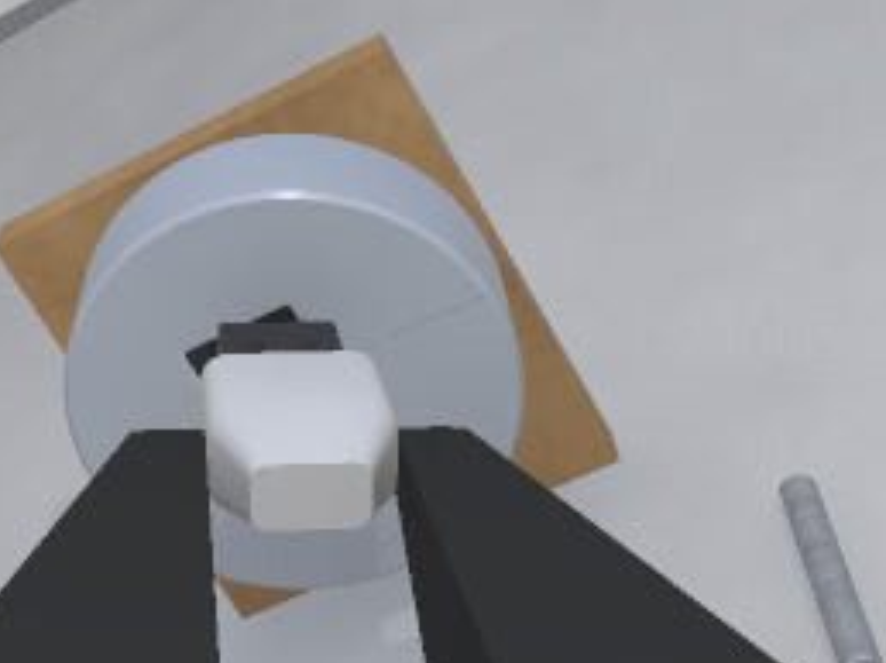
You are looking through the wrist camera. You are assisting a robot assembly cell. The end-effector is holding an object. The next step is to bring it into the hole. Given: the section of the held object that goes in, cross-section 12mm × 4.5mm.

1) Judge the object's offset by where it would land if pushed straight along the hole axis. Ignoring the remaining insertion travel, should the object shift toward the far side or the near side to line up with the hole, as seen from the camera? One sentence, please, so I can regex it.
It should shift toward the far side.
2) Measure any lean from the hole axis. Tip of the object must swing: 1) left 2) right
2
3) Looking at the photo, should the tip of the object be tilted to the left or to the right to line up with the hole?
To the right.
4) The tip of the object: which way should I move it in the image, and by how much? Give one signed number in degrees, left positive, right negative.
-6.5°
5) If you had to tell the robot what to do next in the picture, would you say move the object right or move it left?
I'd say move it left.
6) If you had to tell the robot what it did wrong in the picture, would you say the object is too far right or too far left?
I'd say it's too far right.
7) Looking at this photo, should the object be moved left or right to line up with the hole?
It should be moved left.
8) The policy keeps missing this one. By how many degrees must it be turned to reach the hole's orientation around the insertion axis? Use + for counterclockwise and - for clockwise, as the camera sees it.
29.8°
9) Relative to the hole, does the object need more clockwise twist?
No.
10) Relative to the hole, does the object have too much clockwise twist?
Yes.
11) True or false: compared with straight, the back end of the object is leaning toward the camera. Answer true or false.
true
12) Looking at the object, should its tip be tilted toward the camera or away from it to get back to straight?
toward
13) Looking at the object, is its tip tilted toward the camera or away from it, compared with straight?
away
